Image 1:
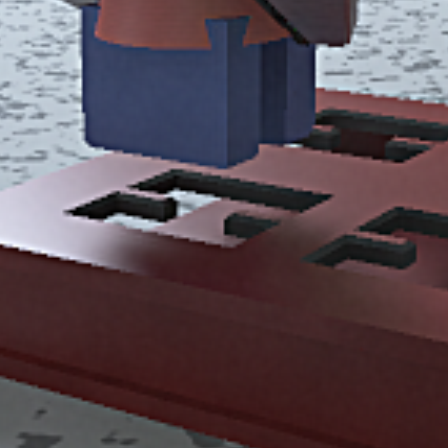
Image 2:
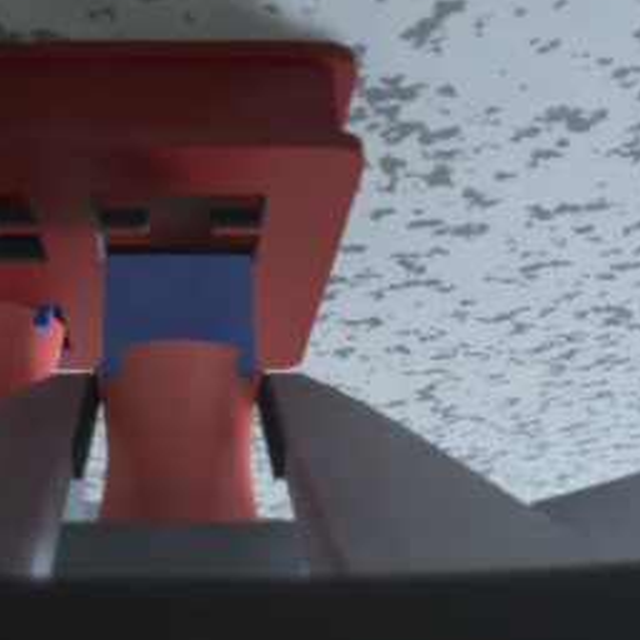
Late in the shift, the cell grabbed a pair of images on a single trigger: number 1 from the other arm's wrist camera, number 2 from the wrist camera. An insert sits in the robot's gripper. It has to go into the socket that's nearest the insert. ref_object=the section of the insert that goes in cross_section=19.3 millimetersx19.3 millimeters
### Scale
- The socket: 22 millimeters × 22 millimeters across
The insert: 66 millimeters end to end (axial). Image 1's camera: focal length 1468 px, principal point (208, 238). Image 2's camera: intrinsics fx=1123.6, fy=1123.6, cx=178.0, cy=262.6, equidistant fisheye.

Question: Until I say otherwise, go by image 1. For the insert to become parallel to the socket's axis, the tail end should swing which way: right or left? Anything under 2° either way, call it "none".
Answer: none
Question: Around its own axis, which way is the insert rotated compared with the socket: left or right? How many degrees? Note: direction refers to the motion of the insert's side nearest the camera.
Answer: 0.0°
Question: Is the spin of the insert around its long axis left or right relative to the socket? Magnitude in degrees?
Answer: 0.0°
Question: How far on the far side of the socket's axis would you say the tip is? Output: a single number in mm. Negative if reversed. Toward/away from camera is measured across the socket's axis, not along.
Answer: 0.0
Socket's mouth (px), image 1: (201, 204)
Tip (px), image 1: (200, 141)
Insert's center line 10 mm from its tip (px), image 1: (200, 56)
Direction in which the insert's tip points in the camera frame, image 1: [0.00, 0.95, 0.31]
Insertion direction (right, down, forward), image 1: [0.00, 0.95, 0.31]
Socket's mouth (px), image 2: (178, 230)
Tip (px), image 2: (178, 281)
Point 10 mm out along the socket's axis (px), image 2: (178, 296)
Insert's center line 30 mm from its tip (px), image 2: (178, 495)
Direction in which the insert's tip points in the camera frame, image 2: [0.00, -0.92, 0.39]
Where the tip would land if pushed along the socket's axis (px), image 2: (178, 230)
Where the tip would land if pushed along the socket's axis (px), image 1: (201, 204)
